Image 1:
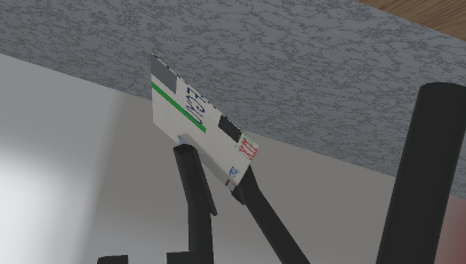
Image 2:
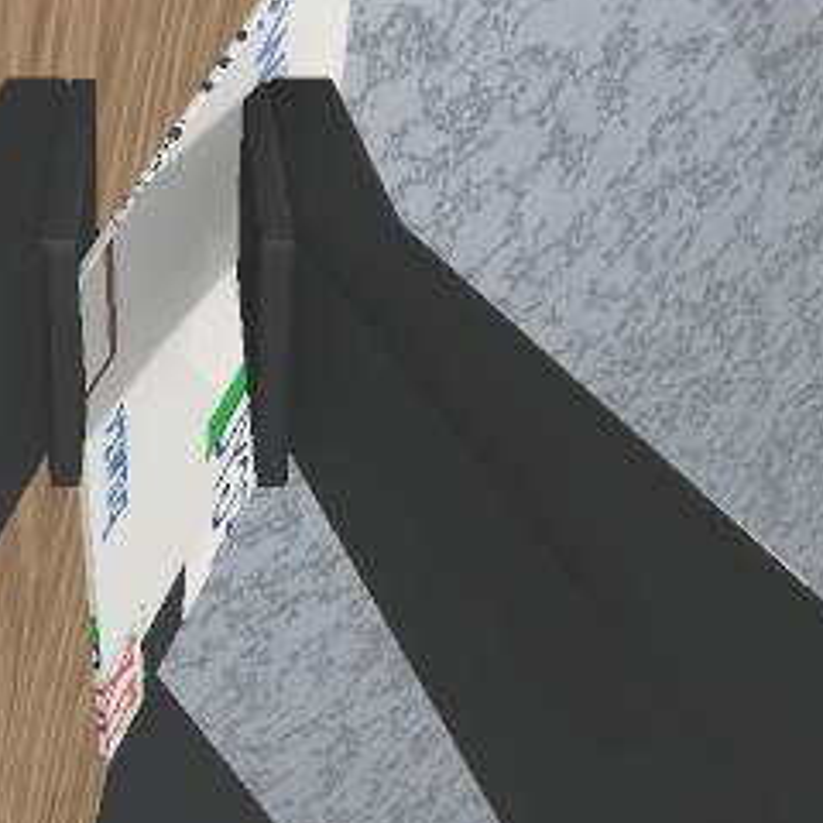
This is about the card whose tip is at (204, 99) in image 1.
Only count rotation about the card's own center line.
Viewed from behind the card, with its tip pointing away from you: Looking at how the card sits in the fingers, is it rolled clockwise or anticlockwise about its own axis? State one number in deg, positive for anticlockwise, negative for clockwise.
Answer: -26.8

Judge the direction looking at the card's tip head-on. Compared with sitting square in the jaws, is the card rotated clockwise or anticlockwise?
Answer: Anticlockwise
